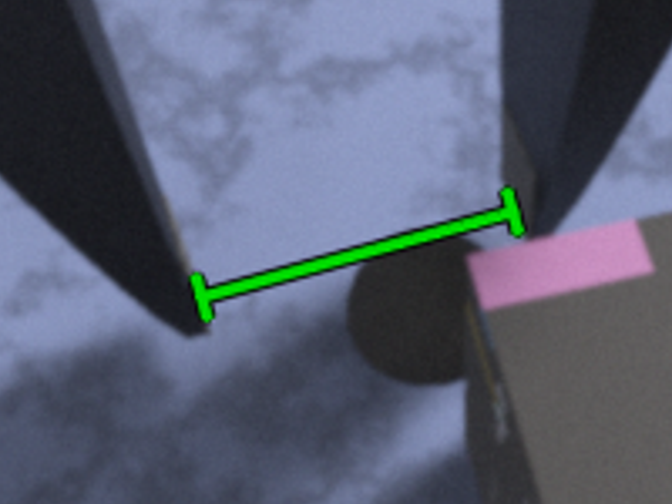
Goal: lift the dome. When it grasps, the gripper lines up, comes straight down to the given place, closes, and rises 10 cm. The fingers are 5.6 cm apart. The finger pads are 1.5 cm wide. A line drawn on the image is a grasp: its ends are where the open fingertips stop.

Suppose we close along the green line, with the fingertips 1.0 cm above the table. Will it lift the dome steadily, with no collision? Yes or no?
No
